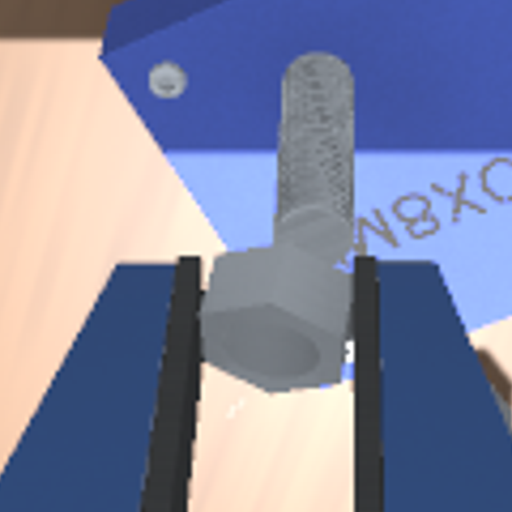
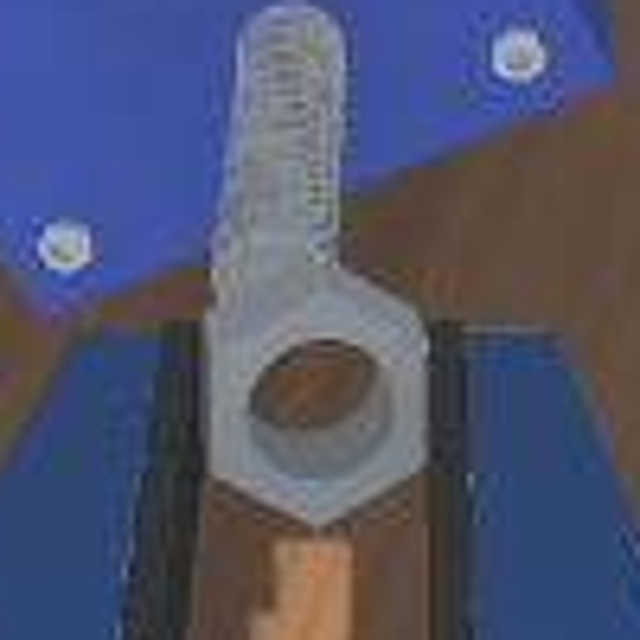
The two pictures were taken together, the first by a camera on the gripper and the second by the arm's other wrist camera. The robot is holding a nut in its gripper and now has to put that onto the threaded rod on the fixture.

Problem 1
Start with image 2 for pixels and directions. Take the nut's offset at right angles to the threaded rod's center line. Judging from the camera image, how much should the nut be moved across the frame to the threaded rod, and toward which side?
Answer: 2 mm toward the left
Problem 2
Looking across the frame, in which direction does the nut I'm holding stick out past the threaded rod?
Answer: To the right.
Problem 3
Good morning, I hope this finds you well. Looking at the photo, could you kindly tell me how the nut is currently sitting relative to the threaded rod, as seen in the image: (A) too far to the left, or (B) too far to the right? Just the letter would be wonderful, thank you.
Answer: B
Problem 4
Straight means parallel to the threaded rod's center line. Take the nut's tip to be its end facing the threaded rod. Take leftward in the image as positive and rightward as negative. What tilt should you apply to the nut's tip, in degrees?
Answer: -8.4°
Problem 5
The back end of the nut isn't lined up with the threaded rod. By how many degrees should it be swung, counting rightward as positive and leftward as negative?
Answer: -8.4°
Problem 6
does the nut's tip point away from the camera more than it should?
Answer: yes
